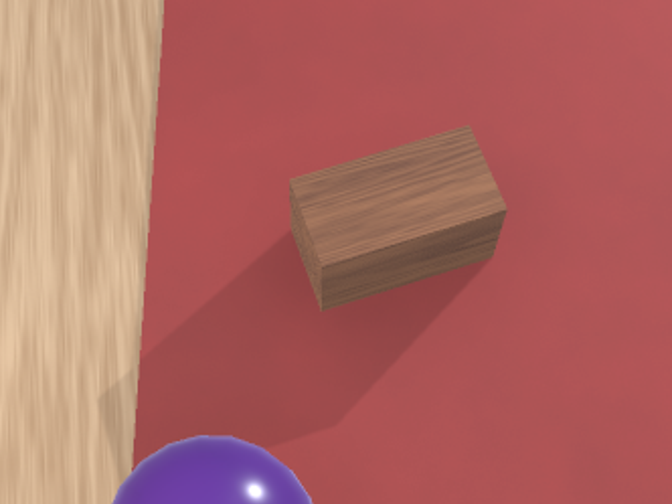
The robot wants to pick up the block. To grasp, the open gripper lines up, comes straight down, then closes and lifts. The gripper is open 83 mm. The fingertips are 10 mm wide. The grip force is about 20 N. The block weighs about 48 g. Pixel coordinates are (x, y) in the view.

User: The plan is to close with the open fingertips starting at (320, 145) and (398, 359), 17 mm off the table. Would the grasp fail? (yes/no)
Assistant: no
